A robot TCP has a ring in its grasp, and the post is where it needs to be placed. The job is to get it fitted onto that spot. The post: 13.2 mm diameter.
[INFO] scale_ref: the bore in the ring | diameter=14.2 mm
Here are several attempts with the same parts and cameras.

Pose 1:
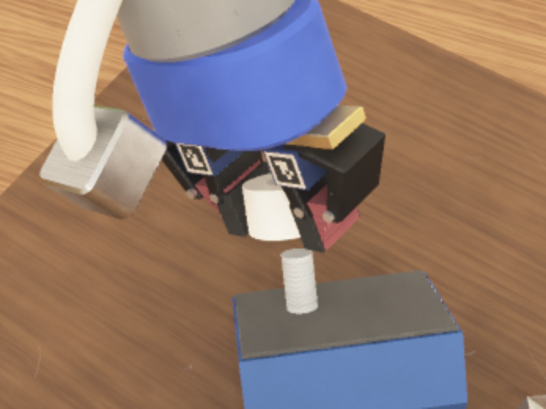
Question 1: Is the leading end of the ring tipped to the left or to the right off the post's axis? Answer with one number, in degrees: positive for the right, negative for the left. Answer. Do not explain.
2
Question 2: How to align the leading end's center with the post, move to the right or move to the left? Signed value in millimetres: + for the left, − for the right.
-2
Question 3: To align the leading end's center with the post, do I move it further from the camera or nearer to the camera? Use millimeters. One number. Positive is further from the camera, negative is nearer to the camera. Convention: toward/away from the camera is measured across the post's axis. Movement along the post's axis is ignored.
0
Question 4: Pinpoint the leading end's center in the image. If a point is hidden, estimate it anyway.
(288, 228)
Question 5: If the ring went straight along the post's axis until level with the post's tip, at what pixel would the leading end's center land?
(291, 254)
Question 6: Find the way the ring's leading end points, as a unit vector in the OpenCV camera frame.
[0.13, 0.97, 0.21]

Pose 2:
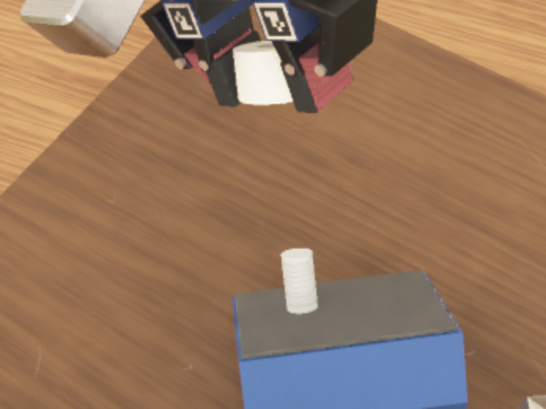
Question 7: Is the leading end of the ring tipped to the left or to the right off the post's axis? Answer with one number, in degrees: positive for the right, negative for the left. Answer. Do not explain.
0
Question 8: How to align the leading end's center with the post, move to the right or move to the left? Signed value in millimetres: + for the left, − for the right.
0
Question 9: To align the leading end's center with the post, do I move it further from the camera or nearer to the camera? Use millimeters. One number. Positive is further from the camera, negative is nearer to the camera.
0
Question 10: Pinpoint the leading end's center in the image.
(279, 95)
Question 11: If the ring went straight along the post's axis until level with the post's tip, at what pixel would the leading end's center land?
(296, 253)
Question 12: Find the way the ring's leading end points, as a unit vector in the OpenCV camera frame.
[0.10, 0.97, 0.24]

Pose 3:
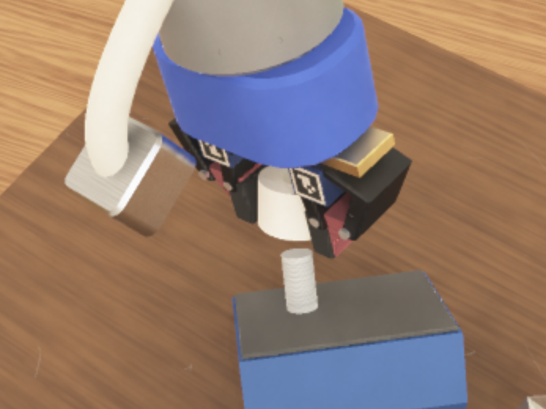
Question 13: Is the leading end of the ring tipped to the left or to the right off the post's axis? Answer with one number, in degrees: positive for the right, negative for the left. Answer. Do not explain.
-6
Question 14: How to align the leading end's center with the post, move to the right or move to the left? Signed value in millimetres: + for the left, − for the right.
2
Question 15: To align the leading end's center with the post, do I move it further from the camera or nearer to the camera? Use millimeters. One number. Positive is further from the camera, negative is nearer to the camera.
-2
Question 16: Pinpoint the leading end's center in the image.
(297, 222)
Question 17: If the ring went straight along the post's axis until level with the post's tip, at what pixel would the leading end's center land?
(300, 251)
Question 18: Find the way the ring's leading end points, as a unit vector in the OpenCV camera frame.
[-0.02, 0.91, 0.40]

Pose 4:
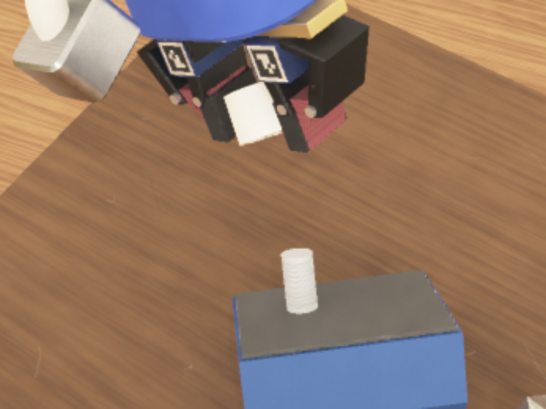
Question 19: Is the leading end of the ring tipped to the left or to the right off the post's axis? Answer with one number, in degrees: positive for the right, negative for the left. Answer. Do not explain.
12
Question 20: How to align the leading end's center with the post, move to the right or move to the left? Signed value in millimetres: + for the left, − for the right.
-2
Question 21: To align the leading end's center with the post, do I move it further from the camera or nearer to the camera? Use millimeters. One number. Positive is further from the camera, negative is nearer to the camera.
0
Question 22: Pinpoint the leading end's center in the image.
(278, 132)
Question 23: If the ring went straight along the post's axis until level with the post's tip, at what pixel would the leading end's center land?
(291, 253)
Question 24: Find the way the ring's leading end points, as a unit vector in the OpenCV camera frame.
[0.31, 0.95, 0.00]

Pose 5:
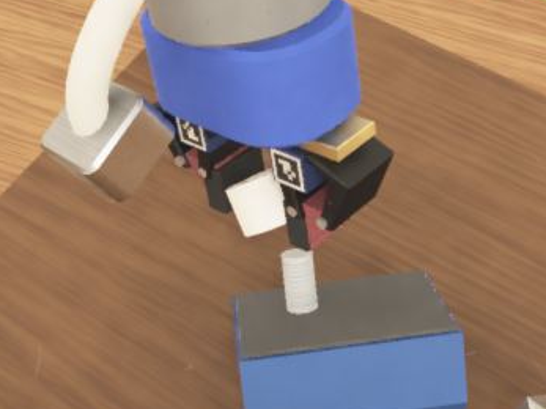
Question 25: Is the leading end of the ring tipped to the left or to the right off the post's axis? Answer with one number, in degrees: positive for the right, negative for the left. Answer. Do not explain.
17
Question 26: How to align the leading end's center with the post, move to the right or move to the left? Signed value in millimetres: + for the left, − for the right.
-4
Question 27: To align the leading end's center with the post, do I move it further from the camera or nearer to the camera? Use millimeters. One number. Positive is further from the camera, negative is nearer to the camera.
5
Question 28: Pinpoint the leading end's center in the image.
(282, 220)
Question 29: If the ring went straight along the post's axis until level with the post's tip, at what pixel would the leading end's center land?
(286, 258)
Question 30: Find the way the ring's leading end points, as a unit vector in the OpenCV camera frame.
[0.39, 0.92, 0.05]

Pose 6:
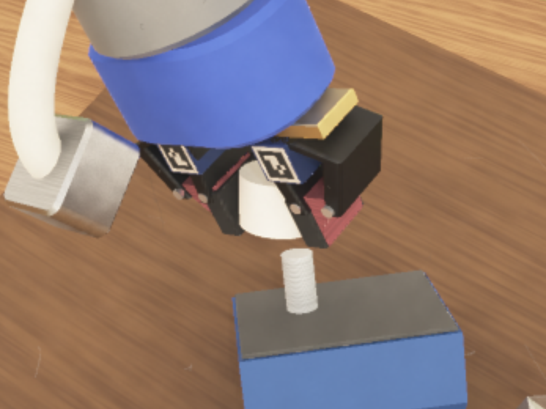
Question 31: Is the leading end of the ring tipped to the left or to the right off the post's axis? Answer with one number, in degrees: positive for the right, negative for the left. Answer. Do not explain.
-6
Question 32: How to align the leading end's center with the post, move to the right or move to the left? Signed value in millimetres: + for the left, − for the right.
-4
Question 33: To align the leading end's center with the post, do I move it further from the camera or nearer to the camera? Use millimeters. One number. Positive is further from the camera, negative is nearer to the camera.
32
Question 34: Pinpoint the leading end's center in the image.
(282, 222)
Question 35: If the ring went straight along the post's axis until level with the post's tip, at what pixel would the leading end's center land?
(289, 280)
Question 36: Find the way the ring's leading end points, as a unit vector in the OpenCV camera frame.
[-0.01, 0.94, 0.33]

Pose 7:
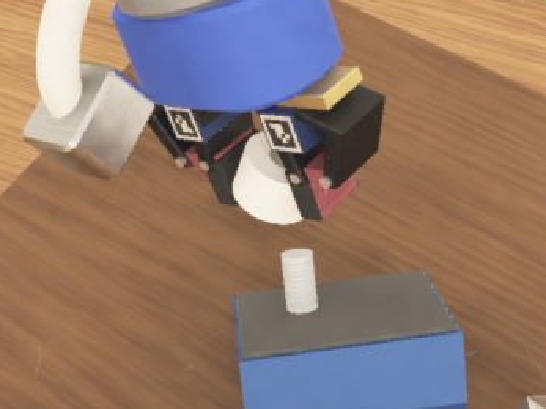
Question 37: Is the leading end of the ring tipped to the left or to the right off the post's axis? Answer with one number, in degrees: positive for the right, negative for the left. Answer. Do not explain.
-21
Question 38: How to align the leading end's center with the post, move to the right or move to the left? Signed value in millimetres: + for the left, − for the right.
-8
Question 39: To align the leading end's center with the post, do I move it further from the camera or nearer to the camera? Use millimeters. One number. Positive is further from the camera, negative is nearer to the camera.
7
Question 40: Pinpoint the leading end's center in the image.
(272, 195)
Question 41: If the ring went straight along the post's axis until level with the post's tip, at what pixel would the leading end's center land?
(279, 260)
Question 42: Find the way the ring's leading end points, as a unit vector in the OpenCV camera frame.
[-0.28, 0.75, 0.60]

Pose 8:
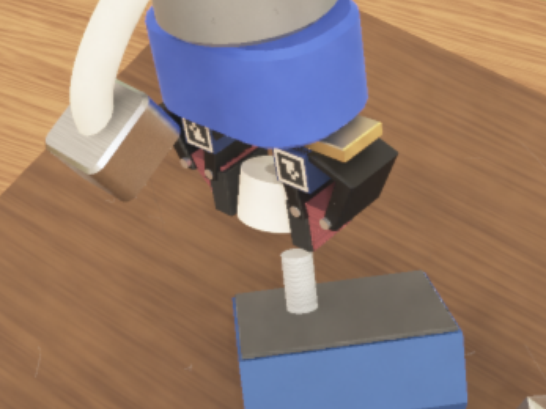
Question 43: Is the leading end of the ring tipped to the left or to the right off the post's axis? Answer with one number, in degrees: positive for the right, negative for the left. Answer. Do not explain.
-11
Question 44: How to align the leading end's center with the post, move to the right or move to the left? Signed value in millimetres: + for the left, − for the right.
-6
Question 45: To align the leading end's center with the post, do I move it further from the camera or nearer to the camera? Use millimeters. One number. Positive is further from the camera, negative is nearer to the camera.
5
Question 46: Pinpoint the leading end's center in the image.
(277, 216)
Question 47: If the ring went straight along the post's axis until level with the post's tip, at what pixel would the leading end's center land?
(282, 258)
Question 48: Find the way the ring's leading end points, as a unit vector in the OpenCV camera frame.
[-0.09, 0.94, 0.34]
